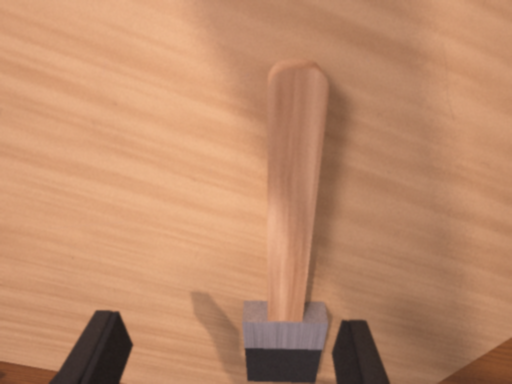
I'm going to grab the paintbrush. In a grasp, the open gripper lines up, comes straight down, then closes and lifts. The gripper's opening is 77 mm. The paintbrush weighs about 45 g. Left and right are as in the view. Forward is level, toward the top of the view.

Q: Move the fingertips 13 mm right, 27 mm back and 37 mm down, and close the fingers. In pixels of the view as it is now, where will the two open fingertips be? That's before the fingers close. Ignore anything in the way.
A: [190, 291] and [339, 296]

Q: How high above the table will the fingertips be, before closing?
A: 5 mm

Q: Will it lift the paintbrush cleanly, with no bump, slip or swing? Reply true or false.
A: true

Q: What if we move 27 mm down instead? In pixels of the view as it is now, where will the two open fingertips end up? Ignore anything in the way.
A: [150, 271] and [325, 277]

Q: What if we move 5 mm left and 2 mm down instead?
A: [118, 321] and [322, 329]
